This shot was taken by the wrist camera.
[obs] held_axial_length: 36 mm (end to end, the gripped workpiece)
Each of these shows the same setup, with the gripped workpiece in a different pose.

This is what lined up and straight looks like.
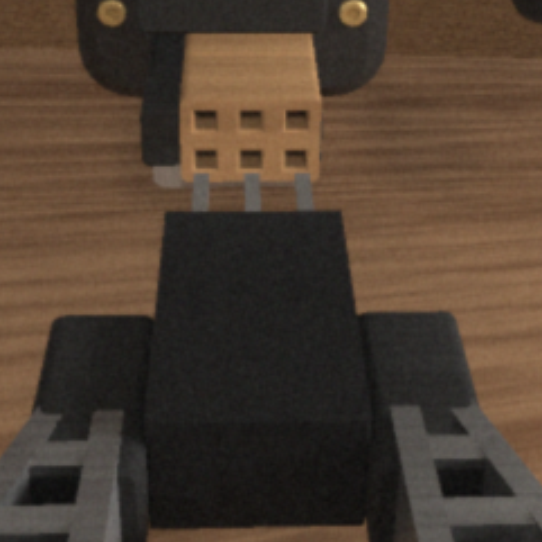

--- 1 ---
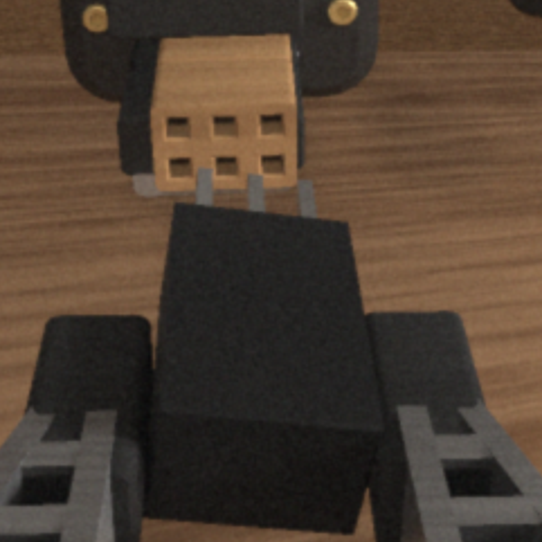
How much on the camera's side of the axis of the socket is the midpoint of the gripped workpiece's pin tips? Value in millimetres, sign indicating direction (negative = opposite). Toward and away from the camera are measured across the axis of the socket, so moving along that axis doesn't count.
-1.2
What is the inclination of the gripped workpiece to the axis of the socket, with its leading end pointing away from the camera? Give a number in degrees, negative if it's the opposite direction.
0
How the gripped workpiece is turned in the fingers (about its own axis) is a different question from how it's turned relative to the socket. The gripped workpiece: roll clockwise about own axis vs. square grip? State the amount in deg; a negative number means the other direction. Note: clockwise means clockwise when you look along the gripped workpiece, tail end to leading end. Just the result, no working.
9
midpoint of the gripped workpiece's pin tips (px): x=250, y=201

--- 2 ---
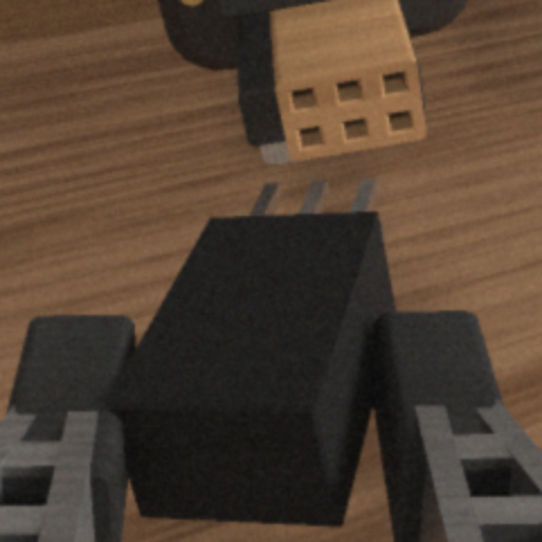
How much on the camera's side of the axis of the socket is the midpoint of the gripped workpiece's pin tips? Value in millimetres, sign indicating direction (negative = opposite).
-2.8
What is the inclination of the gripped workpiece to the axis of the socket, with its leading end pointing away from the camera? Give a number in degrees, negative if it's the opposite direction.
7
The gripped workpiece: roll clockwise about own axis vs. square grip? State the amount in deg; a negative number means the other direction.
-12
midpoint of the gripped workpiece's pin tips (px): x=325, y=208

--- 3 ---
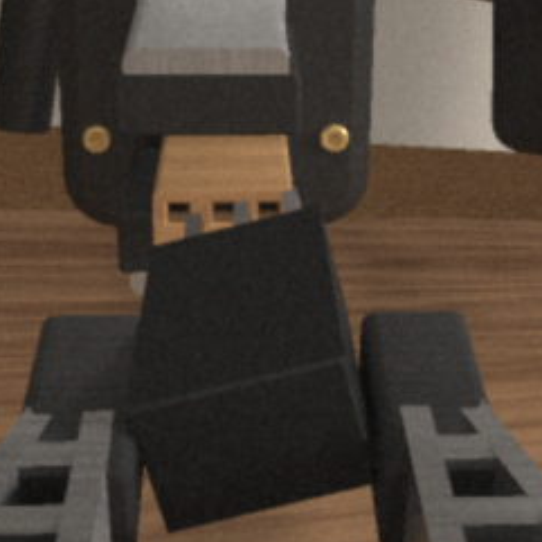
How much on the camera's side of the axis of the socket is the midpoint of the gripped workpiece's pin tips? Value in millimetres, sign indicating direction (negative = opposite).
5.0
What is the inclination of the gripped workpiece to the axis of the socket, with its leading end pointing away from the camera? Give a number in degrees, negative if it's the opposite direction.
0
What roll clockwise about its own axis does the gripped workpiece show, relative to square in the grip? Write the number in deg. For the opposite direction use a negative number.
-15
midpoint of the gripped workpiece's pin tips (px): x=249, y=229

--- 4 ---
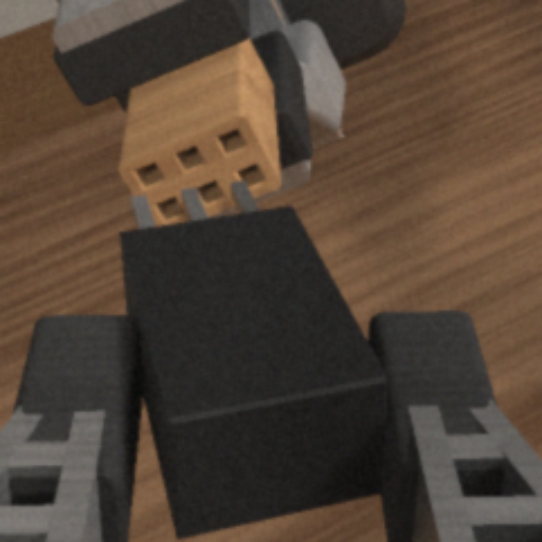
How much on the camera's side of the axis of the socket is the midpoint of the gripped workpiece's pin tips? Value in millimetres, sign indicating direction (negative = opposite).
2.4
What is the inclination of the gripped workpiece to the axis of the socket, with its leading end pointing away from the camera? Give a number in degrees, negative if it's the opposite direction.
6
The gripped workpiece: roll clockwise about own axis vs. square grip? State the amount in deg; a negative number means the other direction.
-2
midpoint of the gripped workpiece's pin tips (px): x=189, y=216

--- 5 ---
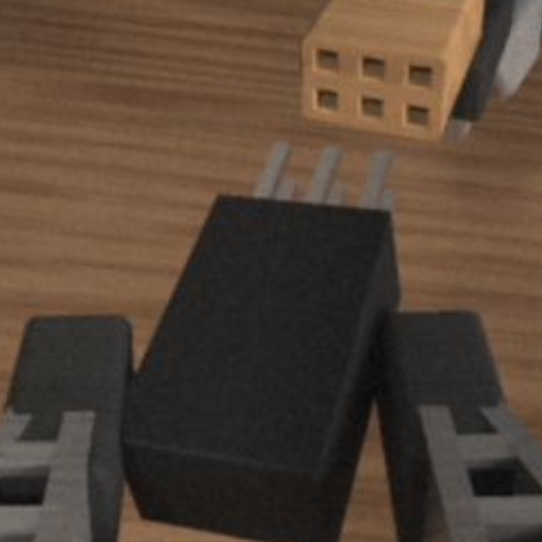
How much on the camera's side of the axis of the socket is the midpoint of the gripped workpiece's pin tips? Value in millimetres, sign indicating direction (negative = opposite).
-1.7
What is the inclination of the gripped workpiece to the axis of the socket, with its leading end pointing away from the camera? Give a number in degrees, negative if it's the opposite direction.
-5
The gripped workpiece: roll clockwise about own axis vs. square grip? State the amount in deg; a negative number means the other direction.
-10
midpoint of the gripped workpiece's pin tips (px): x=336, y=171

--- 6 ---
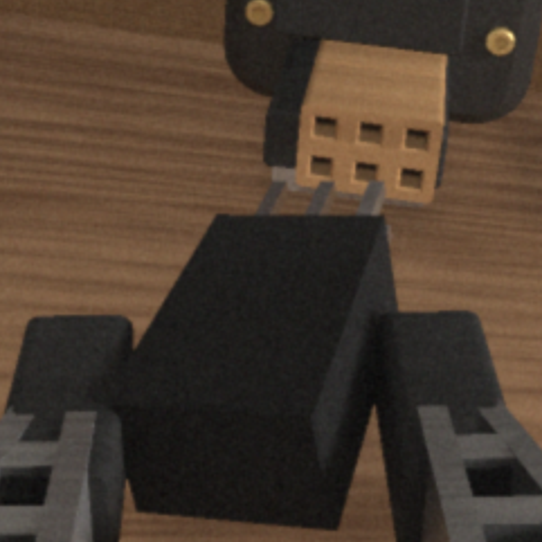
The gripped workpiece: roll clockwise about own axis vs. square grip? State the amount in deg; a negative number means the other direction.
-11
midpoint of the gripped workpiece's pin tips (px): x=332, y=209

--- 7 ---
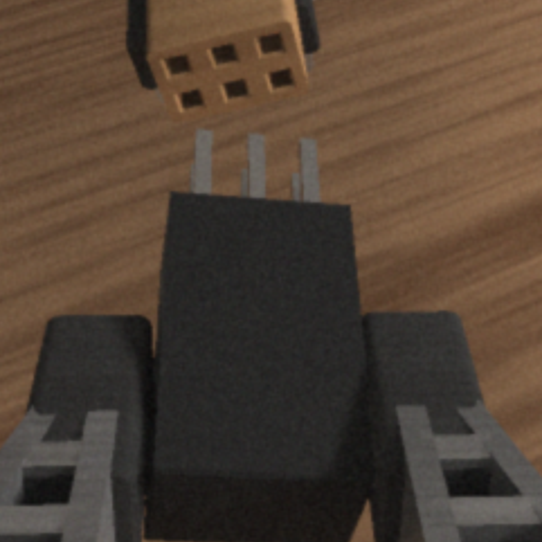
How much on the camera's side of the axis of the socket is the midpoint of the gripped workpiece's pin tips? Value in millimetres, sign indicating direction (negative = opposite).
-0.4
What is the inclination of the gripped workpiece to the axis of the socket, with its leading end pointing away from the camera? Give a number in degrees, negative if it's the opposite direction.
-3
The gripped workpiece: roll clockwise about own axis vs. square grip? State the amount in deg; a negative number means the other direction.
7
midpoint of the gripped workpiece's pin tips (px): x=252, y=157
